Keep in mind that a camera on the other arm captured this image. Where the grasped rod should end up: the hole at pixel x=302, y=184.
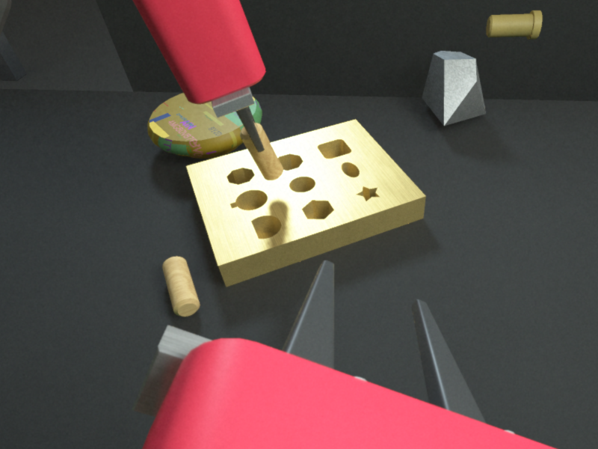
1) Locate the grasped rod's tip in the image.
(274, 174)
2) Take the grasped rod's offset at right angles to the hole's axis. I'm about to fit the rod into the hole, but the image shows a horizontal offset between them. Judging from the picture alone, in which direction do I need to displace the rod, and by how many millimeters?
Right, 18.1 mm.
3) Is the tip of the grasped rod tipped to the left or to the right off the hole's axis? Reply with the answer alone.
right
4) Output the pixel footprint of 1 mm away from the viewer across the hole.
0.9
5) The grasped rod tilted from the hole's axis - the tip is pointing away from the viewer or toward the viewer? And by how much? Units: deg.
7° away
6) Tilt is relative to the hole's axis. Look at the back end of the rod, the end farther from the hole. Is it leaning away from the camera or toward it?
Toward it
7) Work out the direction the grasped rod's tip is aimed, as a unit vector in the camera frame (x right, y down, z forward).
[0.25, 0.55, 0.80]
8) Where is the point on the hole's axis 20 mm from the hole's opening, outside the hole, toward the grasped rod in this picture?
(298, 160)
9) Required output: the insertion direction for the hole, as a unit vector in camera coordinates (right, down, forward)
[0.06, 0.70, 0.72]
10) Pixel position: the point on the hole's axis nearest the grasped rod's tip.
(300, 171)
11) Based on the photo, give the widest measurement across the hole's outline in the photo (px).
27
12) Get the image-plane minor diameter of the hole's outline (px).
16
